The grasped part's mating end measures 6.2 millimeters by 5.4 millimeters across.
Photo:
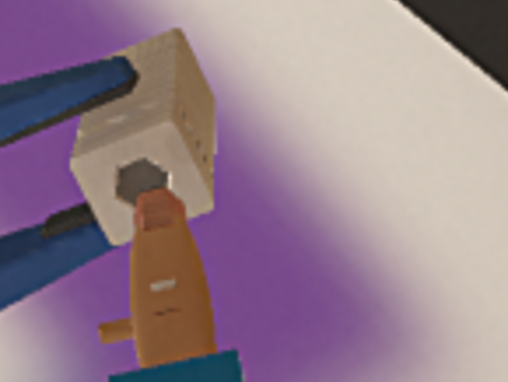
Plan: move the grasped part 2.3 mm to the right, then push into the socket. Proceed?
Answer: No. That move goes the wrong way. Swing the grasped part's tail end 7° to the left and 4° toward the viewer, pivoting on its tip. Twist it 11° anticlockwise, as seen from its tail end. Shift the grasped part 2.3 mm to the left. Then push it straight in.
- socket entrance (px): (141, 184)
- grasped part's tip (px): (158, 207)
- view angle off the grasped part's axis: 33°
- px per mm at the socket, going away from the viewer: 7.3
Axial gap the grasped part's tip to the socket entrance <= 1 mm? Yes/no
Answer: no
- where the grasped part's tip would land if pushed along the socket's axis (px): (160, 183)
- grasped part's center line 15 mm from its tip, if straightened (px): (152, 271)
